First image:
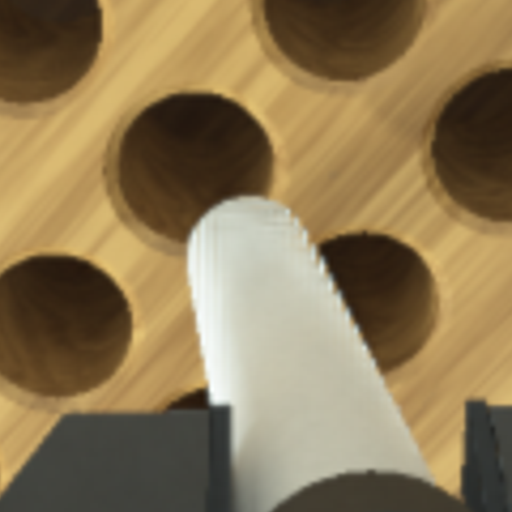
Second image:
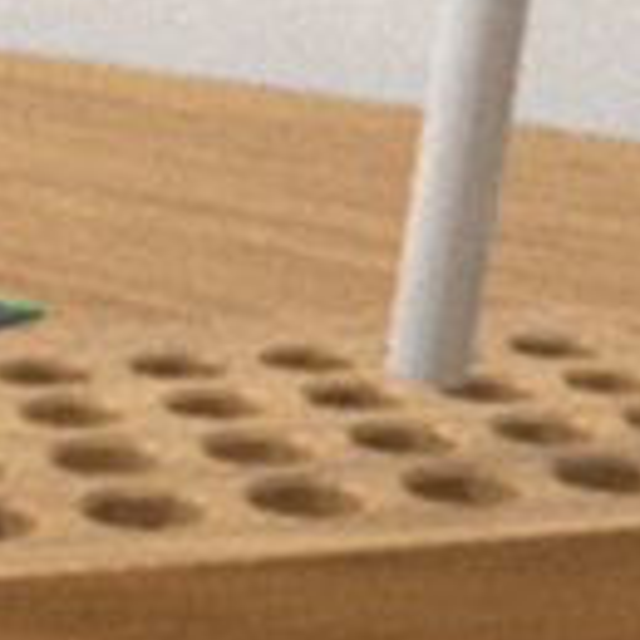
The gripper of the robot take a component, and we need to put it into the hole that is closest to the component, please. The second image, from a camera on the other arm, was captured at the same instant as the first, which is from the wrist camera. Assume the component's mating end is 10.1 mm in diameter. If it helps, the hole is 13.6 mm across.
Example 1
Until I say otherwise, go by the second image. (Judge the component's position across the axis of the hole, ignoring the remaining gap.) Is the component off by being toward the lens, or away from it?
Toward the lens, 6 mm.
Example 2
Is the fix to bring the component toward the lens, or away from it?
Away from the lens, 6 mm.
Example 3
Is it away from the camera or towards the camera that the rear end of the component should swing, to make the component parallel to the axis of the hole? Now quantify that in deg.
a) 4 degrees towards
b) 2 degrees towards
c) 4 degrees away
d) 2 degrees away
a
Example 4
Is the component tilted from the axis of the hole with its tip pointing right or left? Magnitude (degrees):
6 degrees left
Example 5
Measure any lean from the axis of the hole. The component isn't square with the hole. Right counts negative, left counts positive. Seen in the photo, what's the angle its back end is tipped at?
-6°
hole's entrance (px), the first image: [195, 171]
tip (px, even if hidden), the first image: [249, 256]
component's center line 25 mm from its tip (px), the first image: [274, 331]
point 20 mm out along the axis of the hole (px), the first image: [189, 245]
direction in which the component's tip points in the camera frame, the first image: [-0.07, -0.23, 0.97]
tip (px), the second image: [426, 378]
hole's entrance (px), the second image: [407, 436]
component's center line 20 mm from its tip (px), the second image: [453, 214]
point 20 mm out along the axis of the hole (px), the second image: [415, 279]
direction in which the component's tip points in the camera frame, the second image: [-0.14, 0.97, 0.21]
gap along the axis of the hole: 0.009 m
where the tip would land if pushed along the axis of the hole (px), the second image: [422, 452]
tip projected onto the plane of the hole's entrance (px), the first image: [248, 221]
